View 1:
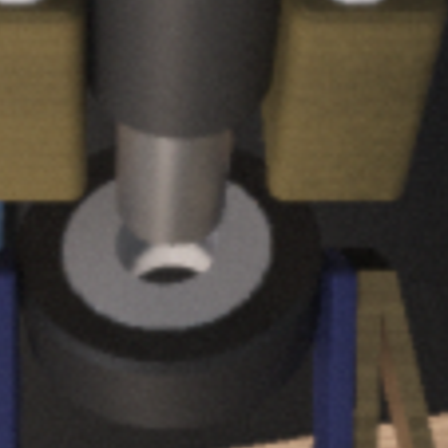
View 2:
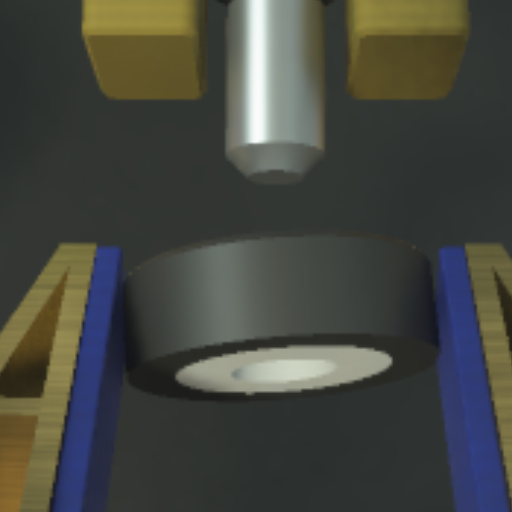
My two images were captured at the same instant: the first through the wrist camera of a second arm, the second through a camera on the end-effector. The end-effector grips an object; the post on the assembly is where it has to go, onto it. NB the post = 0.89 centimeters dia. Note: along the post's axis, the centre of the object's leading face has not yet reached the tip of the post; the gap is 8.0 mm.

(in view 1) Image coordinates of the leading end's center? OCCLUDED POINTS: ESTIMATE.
(166, 243)
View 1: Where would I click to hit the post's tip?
(170, 217)
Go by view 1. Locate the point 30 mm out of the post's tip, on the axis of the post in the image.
(159, 398)
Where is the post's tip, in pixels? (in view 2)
(275, 177)
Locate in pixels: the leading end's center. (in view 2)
(276, 272)
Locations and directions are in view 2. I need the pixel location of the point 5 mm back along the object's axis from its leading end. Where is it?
(280, 327)
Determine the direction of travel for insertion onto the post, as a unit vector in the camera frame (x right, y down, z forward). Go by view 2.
[0.00, -0.91, 0.42]
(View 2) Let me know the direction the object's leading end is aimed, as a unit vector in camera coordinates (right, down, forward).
[-0.08, -0.88, 0.48]
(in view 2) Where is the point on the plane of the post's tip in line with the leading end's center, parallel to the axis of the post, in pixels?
(276, 186)
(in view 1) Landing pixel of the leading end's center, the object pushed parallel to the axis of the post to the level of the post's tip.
(169, 188)
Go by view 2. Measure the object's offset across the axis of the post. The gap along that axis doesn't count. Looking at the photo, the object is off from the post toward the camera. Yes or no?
No
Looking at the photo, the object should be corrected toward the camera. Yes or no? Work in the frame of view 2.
Yes
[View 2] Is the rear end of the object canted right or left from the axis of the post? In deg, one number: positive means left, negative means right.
-4
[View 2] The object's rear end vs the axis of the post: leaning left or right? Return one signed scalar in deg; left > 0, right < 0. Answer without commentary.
-4
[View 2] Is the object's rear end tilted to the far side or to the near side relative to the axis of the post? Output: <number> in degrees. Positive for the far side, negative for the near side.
-4
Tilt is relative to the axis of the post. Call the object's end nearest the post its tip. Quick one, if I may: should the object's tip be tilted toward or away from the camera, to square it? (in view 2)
Toward
